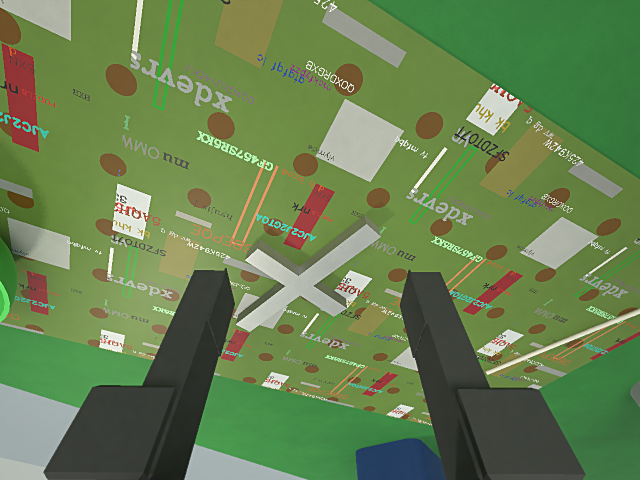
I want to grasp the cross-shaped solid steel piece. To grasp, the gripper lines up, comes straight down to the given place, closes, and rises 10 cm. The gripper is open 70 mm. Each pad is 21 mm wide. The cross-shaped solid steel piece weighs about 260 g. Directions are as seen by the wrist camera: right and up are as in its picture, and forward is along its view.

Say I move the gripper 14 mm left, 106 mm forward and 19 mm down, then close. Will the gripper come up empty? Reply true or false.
true
